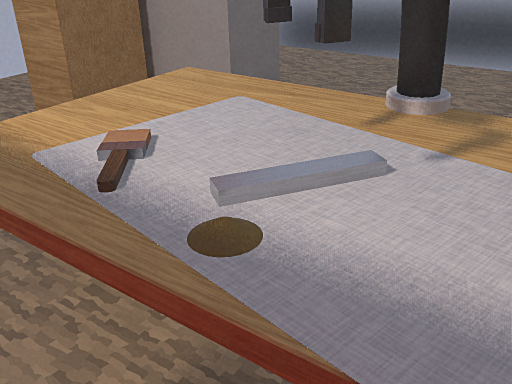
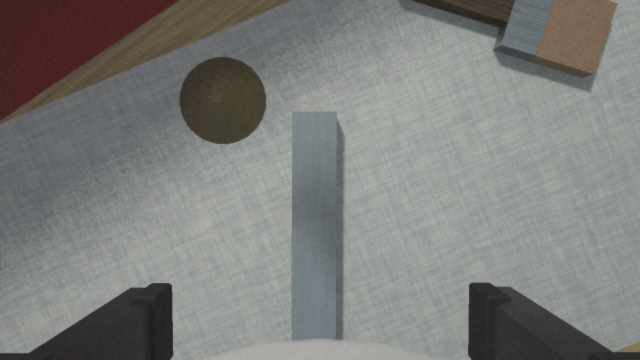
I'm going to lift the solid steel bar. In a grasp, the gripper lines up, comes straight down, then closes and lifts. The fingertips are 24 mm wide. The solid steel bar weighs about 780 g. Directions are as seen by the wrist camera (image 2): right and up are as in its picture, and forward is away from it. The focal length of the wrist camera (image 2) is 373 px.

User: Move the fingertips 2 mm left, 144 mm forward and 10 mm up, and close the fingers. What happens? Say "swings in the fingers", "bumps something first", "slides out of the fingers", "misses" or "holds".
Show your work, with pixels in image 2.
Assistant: Open fingertips: (247, 233) and (389, 233)
Their height above the table: 9 mm
Way in: clear.
The fingers overlap it by 9 mm from their tips.
Width at the pads: 31 mm
Once gripped, the pads press on it head-on.
Weight: about 780 g
Center of mass: (314, 237), 3 mm horizontally from the middle of where it's gripped
The pads can hold that.
Answer: holds
